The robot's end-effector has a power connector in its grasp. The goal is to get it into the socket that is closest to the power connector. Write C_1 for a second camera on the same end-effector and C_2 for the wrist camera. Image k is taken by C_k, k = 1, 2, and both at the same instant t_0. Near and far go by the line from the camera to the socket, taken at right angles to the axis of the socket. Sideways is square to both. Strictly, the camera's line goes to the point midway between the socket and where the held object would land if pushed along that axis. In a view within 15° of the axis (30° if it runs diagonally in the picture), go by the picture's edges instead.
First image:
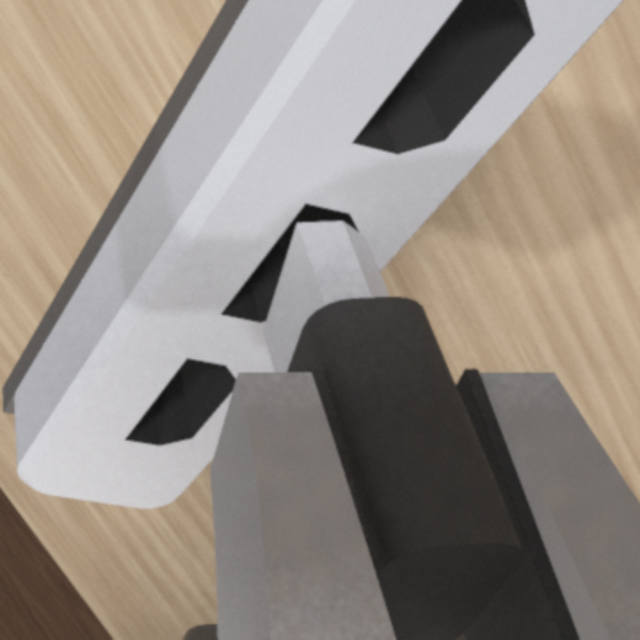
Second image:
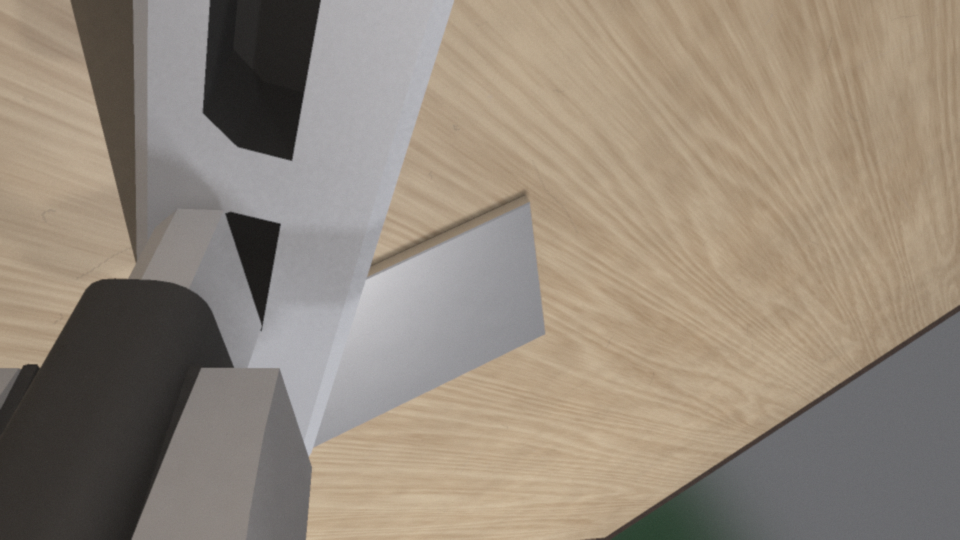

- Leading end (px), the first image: [314, 277]
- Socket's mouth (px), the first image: [295, 269]
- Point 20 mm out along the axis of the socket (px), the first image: [343, 443]
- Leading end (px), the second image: [209, 269]
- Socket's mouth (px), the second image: [232, 273]
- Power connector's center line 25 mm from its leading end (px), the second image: [109, 500]
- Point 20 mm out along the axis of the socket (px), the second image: [172, 447]
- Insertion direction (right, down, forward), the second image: [0.02, -0.72, 0.69]
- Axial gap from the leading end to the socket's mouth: 0 mm
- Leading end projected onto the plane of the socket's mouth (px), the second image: [210, 267]
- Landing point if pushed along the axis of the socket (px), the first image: [313, 274]
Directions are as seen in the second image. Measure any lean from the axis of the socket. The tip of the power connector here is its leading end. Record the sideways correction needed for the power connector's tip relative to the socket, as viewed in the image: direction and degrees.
Left, 2.2°
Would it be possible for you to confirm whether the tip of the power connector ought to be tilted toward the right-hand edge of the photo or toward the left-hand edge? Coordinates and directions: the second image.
It ought to be tilted toward the left-hand edge.
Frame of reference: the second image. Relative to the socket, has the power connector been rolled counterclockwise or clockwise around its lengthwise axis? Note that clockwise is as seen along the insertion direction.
Counterclockwise
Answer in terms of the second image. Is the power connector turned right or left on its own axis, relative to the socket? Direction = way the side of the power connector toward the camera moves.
Left
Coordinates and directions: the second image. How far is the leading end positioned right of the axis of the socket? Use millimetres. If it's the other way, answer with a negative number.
-2
